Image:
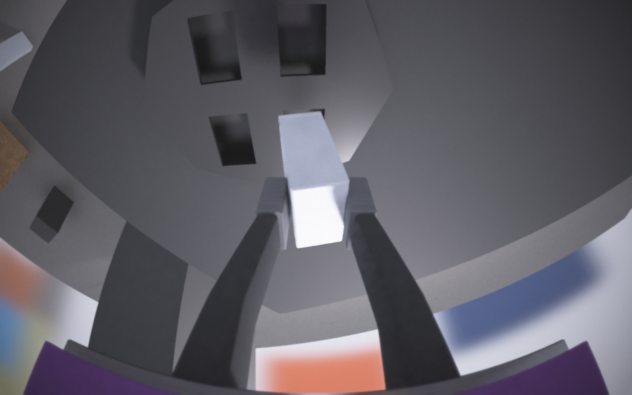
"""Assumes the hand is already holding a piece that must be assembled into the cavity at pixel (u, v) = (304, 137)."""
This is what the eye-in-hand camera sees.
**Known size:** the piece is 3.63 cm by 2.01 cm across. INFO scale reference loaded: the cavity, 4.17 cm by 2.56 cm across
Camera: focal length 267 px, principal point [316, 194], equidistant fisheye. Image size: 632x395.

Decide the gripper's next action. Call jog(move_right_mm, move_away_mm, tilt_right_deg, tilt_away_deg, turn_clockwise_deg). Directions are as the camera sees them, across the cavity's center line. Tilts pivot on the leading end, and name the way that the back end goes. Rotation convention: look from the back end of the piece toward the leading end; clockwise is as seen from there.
jog(2.6, 19.8, -7, 0, 0)
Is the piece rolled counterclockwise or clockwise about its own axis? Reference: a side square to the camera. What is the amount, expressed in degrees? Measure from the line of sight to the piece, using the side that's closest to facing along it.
9° clockwise
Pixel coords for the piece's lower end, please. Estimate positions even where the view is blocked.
[300, 143]
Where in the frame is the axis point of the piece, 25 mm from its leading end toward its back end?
[308, 175]
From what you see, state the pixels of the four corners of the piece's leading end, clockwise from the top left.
[279, 116], [318, 112], [318, 166], [285, 171]
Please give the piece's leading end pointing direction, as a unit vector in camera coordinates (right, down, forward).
[-0.19, -0.71, 0.67]
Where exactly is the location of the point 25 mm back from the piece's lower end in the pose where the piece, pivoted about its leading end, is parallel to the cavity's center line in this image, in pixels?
[302, 176]
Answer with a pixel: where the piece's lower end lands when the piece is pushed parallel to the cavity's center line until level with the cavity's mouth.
[299, 111]
